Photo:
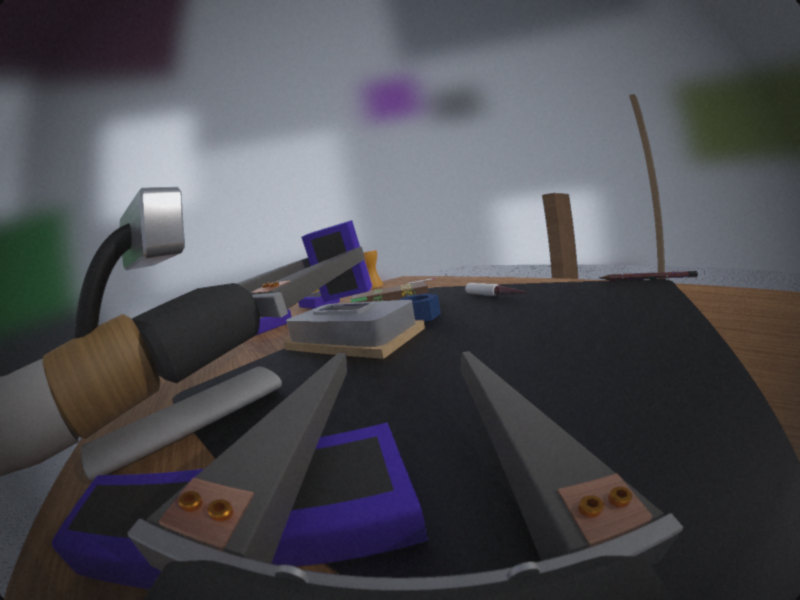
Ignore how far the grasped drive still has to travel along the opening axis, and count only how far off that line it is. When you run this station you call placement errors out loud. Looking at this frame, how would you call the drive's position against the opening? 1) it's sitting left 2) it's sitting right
2

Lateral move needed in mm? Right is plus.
-6.7 mm

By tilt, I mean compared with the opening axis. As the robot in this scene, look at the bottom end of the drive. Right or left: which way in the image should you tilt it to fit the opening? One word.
left

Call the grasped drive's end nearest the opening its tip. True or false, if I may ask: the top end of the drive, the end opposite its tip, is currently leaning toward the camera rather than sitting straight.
True

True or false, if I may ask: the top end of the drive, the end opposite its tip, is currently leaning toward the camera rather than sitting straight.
True
